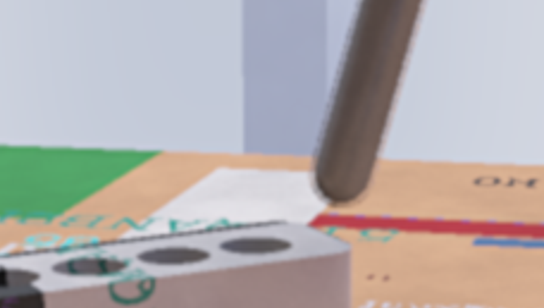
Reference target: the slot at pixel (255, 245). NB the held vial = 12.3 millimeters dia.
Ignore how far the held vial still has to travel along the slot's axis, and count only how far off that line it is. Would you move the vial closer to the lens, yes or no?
No
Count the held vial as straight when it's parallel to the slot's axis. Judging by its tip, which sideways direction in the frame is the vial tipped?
Left
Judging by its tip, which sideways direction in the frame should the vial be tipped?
Right
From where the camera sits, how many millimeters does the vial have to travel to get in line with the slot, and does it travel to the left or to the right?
15 mm, to the left
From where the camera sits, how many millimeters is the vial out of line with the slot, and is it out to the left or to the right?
15 mm, to the right
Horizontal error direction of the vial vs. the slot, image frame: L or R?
R
